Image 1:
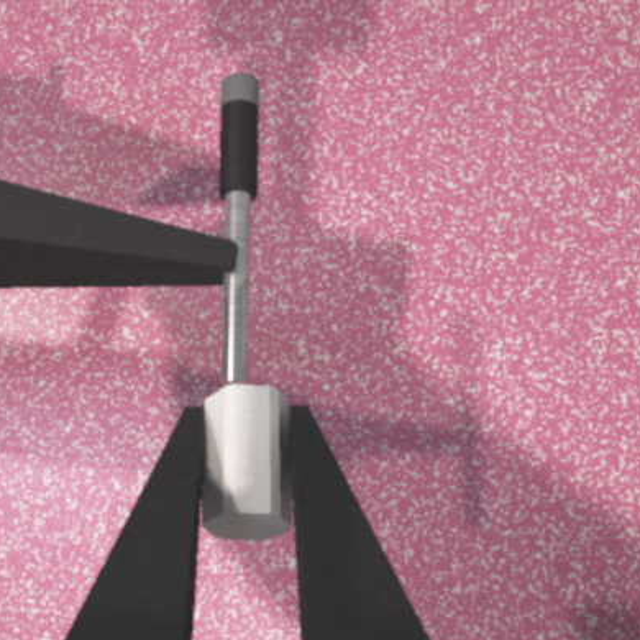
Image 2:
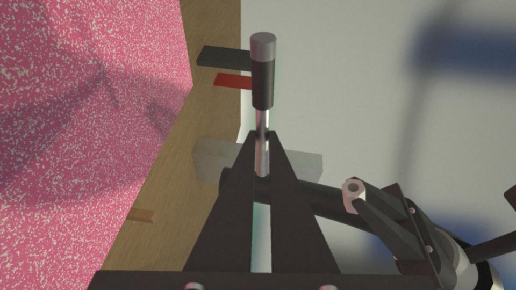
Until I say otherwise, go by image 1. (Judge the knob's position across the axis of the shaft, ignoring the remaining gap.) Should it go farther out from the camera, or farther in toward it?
Farther out from the camera, 62.5 mm.
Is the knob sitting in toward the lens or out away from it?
in
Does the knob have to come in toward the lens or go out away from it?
out
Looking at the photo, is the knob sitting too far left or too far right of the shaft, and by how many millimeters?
Too far right, 2.8 mm
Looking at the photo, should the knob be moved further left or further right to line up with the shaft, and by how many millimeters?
Further left, 2.8 mm
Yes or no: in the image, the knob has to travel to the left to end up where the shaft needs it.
Yes
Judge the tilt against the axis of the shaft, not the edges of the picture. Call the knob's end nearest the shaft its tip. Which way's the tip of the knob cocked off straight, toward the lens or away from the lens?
Away
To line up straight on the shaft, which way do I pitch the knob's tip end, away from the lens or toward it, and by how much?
Toward the lens, 17°
